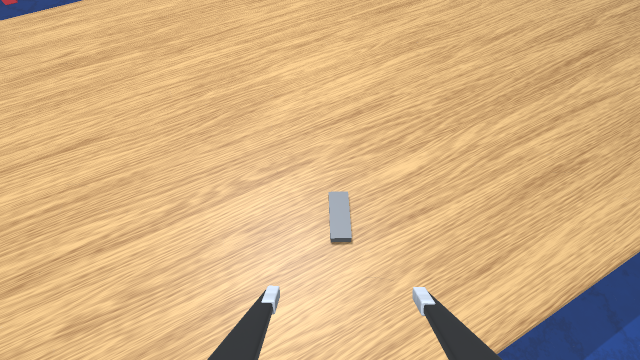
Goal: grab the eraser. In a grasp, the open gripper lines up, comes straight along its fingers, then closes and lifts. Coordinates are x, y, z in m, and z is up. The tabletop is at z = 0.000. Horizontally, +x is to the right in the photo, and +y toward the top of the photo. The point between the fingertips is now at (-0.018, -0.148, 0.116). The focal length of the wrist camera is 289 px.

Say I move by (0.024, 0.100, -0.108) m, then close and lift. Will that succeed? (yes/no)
yes

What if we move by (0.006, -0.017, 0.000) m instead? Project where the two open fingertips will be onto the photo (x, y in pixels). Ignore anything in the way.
(288, 326) and (429, 328)

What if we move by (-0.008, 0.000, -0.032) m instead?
(275, 301) and (387, 302)
